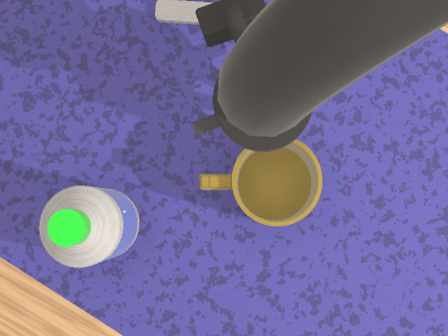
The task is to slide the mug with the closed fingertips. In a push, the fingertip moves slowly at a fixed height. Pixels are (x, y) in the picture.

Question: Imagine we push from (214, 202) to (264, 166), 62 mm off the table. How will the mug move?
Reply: It slides, and turns clockwise by about 20° (seen from above).

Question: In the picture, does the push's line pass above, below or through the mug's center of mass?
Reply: Above it

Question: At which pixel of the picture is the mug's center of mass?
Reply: (268, 182)

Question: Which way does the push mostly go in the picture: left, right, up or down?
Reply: right
